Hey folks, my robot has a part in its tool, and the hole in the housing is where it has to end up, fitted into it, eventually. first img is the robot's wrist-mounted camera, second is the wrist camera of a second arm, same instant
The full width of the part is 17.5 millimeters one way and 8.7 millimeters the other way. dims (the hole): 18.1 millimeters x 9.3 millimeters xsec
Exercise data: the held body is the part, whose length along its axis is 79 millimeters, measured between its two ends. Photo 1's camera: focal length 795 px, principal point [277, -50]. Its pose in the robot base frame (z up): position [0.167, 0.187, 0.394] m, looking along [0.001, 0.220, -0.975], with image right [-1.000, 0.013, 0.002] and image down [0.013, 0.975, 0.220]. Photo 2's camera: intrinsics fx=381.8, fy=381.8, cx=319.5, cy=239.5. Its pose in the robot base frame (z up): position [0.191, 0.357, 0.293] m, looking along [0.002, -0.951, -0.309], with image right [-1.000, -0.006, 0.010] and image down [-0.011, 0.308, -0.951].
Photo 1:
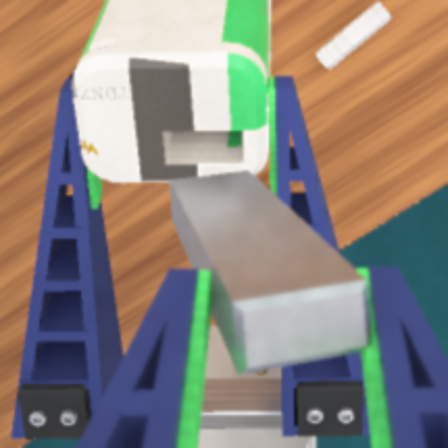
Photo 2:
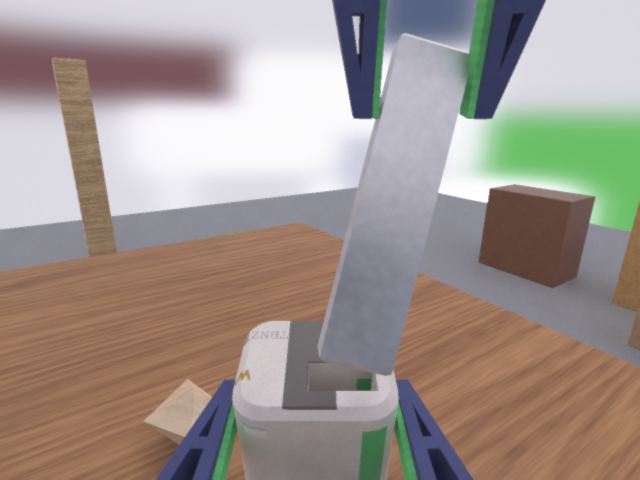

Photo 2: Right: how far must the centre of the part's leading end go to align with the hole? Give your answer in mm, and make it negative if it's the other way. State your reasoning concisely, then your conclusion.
Tip at [352, 363], hole at [341, 375]
Gap along the axis ≈ 9.7 mm
Pushed straight in, it lands at [350, 390]
Its miss has a component of 9.4 px right
Scale that way ≈ 3.84 px/mm
Offset = 9.4 / 3.84 = 2.4 mm
Answer: -2.4
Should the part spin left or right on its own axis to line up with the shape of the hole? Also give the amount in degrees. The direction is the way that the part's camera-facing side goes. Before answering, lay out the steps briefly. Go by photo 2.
Across its tip, its midline runs from [321, 356] to [382, 370]
Matched to the hole, that would run from [321, 356] to [382, 370]
So it's rolled about 0°
Answer: 0°
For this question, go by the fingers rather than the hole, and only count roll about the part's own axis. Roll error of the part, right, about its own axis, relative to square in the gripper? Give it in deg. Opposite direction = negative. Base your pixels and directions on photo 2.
4
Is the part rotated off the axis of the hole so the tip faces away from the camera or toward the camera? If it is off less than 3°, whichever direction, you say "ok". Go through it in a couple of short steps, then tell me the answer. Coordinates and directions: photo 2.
If it were straight, the part would be seen about 43° from end-on
It's seen about 73° from end-on
Its rear end leans 73 - 43 = 30° away from the camera, so its tip points toward the camera
Answer: toward
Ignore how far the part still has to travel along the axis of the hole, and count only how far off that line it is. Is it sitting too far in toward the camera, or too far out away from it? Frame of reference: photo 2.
Too far in toward the camera
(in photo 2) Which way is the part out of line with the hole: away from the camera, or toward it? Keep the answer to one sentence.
It is out of line toward the camera.
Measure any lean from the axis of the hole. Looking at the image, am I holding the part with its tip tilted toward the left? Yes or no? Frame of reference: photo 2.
Yes
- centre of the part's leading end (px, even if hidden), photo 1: [210, 193]
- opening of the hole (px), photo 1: [203, 148]
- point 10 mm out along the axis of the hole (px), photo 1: [199, 177]
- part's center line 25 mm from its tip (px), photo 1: [230, 222]
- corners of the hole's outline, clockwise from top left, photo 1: [162, 132], [242, 131], [244, 164], [165, 165]
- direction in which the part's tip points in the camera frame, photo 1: [-0.23, 0.08, 0.97]
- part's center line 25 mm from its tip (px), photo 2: [377, 264]
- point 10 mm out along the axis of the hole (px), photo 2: [343, 348]
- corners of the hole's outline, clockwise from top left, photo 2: [308, 362], [373, 362], [378, 390], [307, 390]
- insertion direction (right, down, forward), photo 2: [0.00, 0.87, 0.49]
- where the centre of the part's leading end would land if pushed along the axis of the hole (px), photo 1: [213, 165]
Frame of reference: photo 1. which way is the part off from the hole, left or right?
right
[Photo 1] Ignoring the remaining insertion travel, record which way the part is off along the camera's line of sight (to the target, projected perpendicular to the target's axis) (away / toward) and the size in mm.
Away, 4.5 mm
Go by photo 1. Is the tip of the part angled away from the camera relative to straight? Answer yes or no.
yes
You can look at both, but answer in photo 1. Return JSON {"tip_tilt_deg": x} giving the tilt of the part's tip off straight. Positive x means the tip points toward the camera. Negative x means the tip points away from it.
{"tip_tilt_deg": -31}
